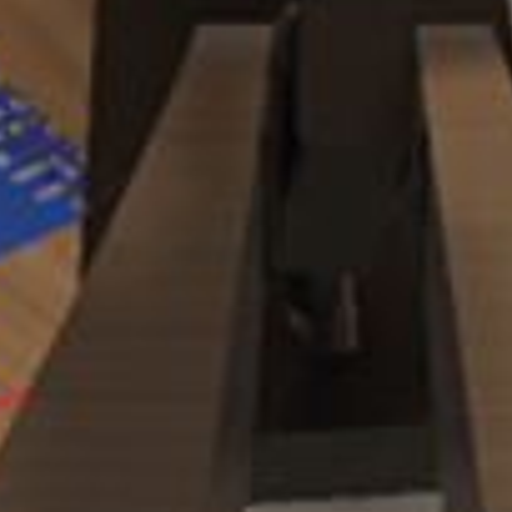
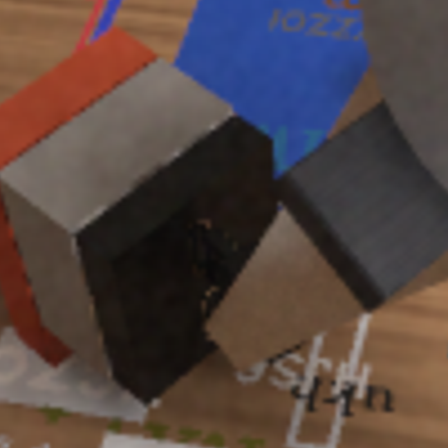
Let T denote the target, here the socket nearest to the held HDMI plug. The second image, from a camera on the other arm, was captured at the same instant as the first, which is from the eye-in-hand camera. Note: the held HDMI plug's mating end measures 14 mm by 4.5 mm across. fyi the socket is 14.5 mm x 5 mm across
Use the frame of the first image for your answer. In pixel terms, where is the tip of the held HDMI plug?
x=309, y=251

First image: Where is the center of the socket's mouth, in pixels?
x=317, y=269

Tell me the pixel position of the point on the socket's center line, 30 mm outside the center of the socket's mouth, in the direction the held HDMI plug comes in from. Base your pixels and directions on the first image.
x=315, y=52

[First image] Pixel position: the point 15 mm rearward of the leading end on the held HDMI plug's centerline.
x=335, y=145

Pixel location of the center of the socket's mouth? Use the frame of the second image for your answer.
x=202, y=245

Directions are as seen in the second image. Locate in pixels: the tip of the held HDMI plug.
x=213, y=250

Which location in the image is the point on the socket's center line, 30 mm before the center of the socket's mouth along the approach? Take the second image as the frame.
x=305, y=322

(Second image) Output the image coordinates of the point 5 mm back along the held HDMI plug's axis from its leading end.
x=227, y=264

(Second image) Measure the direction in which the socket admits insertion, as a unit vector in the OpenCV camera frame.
[-0.74, -0.53, 0.42]

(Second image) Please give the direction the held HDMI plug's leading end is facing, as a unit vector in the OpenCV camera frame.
[-0.62, -0.62, 0.47]

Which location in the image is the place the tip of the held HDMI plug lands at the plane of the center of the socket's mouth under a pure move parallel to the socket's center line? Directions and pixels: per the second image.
x=205, y=243

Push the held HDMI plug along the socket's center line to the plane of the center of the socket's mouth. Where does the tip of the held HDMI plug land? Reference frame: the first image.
x=309, y=268

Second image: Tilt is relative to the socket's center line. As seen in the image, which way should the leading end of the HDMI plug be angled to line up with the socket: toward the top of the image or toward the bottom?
bottom

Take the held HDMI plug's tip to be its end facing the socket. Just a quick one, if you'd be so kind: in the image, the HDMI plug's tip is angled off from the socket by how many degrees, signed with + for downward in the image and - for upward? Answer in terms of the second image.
-8°

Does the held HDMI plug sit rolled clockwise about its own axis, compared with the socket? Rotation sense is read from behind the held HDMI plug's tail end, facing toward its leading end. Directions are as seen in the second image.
yes

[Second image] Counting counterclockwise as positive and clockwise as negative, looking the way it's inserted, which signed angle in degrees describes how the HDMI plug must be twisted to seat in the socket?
4°

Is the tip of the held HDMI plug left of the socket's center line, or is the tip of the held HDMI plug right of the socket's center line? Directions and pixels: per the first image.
left

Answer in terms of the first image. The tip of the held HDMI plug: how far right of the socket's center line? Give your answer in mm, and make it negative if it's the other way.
-1

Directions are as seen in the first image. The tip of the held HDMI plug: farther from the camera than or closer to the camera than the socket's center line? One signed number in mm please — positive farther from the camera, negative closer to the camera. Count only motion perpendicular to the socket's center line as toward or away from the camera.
0
